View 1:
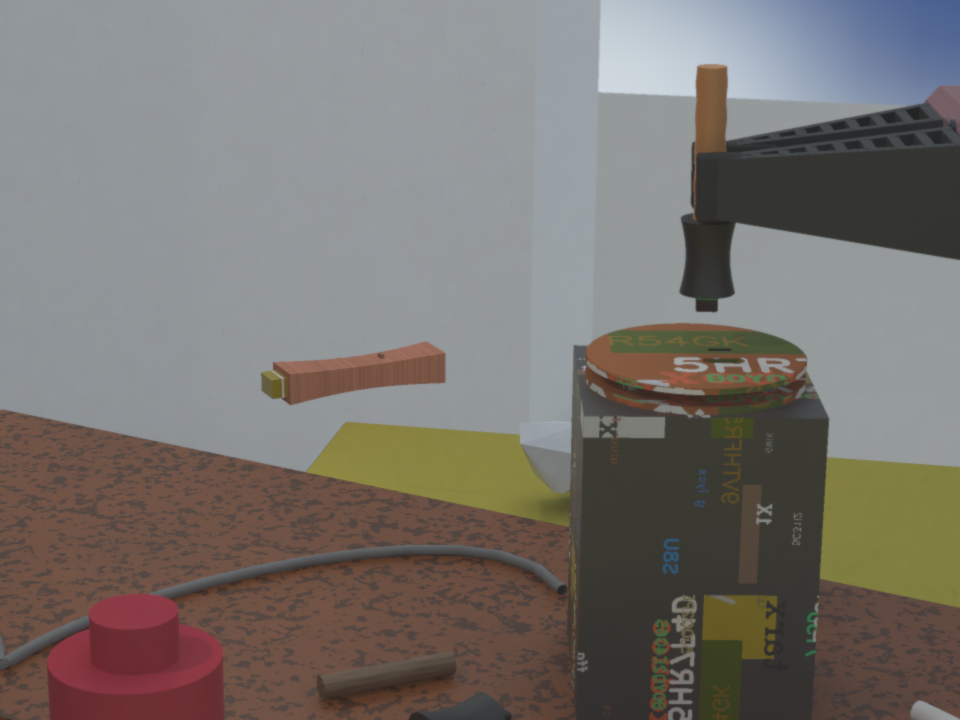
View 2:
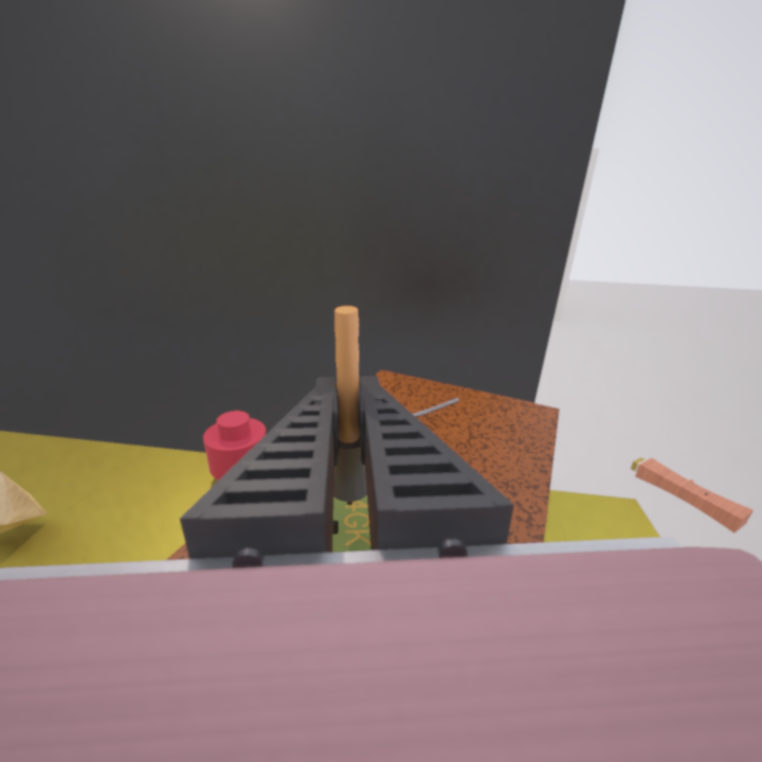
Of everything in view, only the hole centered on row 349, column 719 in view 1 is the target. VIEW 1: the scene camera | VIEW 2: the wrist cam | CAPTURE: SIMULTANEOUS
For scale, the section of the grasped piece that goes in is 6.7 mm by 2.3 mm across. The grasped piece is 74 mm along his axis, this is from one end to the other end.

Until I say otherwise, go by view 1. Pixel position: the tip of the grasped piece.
[706, 311]
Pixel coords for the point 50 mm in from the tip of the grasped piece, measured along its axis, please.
[710, 148]
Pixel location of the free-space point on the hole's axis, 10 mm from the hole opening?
[721, 317]
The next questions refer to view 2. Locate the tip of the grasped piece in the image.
[350, 499]
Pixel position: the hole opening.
[334, 527]
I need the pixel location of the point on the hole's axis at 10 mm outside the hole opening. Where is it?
[334, 507]
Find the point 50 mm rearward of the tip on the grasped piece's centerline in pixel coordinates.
[347, 381]
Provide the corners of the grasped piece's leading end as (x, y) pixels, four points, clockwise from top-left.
[348, 493], [354, 493], [352, 505], [346, 505]
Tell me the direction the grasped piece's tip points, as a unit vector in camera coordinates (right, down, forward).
[0.00, 0.91, 0.42]
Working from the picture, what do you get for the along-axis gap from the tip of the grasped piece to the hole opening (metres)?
0.0103 m
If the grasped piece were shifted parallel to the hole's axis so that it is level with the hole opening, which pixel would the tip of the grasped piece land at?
[350, 519]
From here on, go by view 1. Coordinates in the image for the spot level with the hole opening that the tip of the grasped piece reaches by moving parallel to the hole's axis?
[705, 343]
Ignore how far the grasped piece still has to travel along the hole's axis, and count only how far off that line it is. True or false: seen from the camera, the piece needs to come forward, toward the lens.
True
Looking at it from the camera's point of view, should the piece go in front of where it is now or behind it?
front
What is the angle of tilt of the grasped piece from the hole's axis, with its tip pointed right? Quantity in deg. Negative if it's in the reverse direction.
1
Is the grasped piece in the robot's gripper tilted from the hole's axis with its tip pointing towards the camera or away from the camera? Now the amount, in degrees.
Away, 1°
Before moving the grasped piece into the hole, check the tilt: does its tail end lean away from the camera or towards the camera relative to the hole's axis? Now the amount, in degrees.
Towards, 1°
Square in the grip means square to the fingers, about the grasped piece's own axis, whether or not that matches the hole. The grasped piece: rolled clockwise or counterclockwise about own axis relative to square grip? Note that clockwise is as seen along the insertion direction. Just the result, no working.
Clockwise
